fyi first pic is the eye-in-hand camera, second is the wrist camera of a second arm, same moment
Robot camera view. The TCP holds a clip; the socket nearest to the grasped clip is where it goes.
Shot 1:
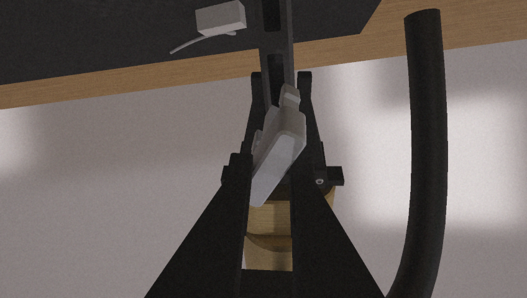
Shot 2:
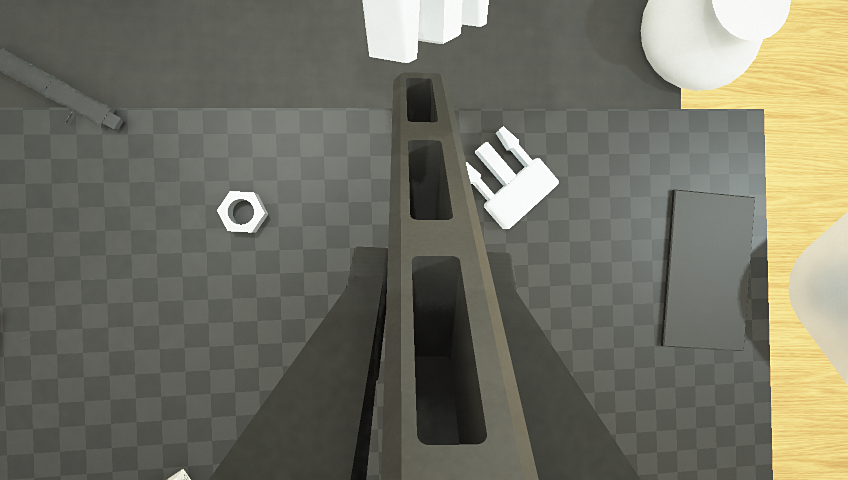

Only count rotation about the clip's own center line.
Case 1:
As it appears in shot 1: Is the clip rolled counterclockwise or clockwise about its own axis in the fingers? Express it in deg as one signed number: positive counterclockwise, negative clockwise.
-23
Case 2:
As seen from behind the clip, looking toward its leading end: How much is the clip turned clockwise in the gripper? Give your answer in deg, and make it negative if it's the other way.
23
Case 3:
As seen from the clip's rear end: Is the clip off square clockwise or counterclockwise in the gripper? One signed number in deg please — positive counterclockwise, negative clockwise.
-23
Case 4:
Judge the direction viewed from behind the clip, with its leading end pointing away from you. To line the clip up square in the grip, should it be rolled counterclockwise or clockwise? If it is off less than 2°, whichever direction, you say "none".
counterclockwise
